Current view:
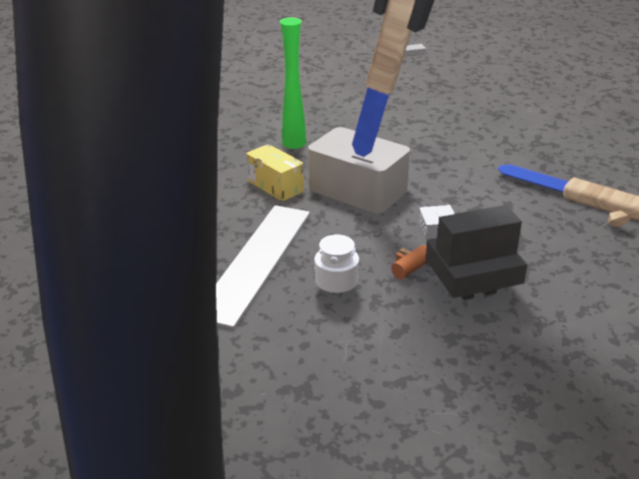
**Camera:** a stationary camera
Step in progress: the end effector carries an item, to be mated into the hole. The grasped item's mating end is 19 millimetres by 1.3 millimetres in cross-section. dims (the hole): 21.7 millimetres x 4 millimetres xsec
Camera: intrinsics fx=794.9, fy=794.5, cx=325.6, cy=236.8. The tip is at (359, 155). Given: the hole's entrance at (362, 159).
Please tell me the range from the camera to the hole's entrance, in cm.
69.9 cm
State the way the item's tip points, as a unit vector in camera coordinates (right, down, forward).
[-0.21, 0.75, 0.62]
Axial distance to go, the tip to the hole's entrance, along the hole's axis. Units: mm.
5.8 mm
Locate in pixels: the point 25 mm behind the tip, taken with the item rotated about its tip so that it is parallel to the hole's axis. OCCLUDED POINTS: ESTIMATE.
(360, 129)
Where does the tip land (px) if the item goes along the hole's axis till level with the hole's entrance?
(359, 161)
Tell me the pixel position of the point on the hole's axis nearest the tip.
(362, 153)
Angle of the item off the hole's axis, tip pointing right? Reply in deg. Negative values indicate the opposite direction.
-12.6
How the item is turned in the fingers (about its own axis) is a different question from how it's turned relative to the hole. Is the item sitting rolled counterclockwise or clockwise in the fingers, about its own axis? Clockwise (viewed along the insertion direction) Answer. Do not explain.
counterclockwise
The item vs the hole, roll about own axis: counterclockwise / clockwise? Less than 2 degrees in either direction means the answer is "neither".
counterclockwise
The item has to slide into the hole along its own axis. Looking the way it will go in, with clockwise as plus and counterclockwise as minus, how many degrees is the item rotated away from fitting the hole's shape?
-11.4°
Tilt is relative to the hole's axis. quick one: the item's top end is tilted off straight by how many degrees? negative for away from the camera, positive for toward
+5.1°
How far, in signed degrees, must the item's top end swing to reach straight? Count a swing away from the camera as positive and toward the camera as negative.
+5.1°
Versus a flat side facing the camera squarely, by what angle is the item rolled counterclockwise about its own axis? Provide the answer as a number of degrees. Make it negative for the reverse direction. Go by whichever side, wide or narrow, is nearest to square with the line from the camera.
-12.7
